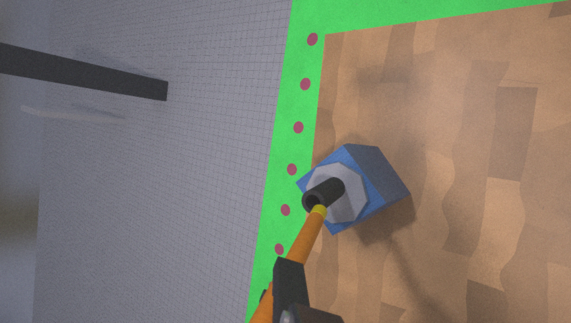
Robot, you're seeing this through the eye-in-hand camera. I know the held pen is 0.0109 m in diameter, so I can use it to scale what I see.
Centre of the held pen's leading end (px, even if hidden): x=320, y=210
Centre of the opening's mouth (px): x=312, y=202
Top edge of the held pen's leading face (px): x=320, y=205
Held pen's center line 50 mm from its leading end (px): x=300, y=250
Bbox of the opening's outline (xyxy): [305, 194, 320, 210]
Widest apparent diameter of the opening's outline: 16 px
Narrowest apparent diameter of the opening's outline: 14 px
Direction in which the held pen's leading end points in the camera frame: [0.33, -0.30, 0.90]
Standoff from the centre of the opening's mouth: 0.74 cm
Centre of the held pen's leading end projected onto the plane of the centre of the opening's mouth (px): x=324, y=207

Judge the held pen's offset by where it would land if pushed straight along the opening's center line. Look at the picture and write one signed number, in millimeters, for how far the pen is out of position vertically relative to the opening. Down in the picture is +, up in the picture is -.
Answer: +2.5 mm

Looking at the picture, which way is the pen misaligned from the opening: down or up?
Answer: Down

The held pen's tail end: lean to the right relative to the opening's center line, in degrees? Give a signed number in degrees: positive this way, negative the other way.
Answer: 10

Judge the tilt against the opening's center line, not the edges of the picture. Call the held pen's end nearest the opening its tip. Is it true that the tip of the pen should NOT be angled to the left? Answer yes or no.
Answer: yes

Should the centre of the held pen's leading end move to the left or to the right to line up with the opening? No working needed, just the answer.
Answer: Left

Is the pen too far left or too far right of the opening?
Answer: right

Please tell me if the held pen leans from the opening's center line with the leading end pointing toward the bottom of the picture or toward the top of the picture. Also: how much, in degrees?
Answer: Up, 7°

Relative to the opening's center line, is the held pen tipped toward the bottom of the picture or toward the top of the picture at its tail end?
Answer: Down
